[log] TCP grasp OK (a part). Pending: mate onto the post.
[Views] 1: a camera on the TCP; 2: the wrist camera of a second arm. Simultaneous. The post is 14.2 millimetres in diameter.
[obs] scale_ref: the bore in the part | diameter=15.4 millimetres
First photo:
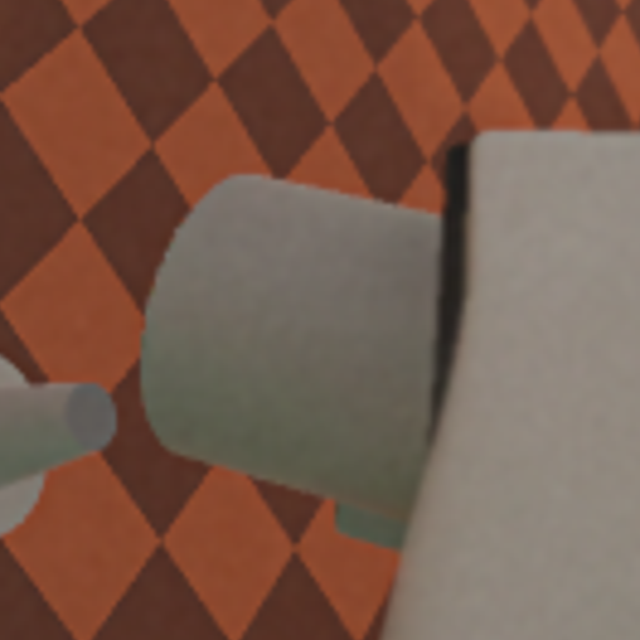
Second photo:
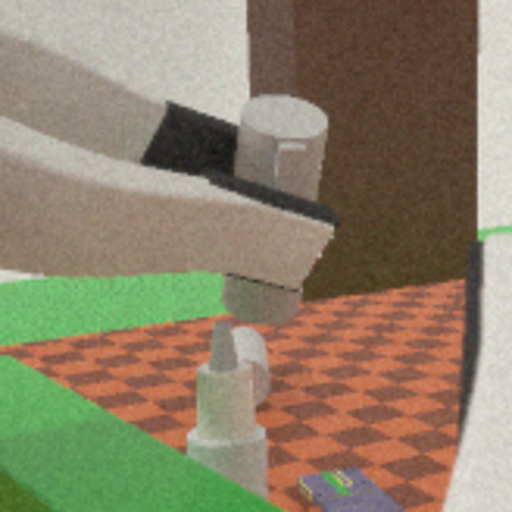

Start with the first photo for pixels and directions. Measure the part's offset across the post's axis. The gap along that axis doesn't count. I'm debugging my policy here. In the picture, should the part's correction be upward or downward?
Downward
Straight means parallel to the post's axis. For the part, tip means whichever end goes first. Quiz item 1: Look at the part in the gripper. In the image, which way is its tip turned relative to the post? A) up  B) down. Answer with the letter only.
A
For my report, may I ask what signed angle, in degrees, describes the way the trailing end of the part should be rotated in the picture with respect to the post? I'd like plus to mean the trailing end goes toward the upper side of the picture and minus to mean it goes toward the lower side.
+25.0°
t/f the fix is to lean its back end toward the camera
true
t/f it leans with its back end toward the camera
false
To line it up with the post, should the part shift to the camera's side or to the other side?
the camera's side
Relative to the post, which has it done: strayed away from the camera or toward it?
away
